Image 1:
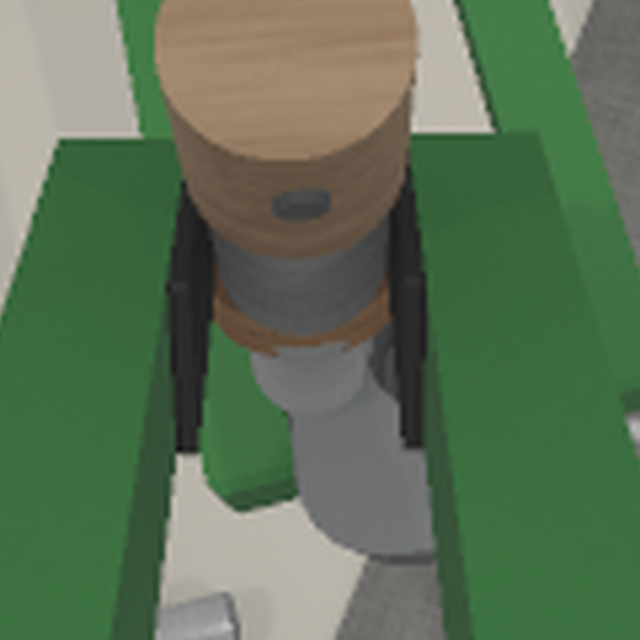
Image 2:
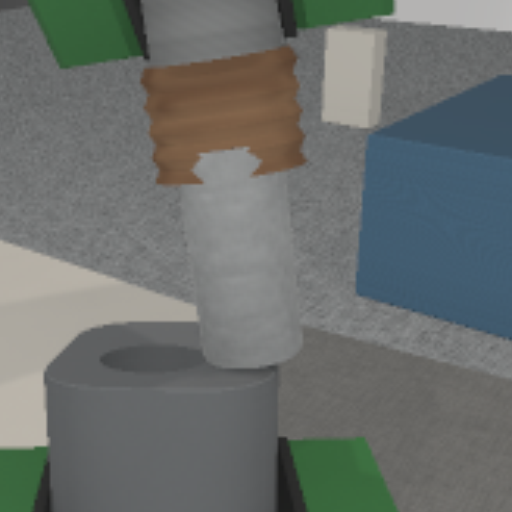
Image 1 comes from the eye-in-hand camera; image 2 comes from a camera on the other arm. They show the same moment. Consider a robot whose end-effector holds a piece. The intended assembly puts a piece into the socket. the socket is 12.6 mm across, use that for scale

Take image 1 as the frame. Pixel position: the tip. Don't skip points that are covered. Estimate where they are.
[310, 358]
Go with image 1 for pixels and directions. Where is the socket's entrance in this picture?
[428, 343]
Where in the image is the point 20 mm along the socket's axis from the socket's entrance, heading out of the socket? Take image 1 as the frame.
[413, 305]
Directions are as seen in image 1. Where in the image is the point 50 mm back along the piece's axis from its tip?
[295, 169]
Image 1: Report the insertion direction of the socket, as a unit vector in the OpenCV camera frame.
[0.13, 0.34, 0.93]
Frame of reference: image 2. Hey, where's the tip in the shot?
[253, 351]
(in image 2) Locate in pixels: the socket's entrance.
[153, 358]
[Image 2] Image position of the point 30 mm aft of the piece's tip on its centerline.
[218, 78]
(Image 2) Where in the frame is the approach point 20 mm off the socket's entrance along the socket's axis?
[149, 182]
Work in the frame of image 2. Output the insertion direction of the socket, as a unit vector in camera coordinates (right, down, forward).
[0.02, 0.96, 0.29]
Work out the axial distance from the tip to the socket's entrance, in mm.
1 mm
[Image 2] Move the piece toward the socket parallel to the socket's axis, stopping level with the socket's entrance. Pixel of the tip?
[253, 359]
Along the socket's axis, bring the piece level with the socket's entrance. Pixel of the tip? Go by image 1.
[311, 359]
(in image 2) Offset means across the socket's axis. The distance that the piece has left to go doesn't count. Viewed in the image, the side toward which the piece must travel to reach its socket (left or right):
Left
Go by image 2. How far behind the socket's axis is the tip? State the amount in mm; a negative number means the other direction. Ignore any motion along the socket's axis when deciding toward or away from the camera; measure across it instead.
-1
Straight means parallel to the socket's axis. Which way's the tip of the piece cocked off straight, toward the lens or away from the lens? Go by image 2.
Away
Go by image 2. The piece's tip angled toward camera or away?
away
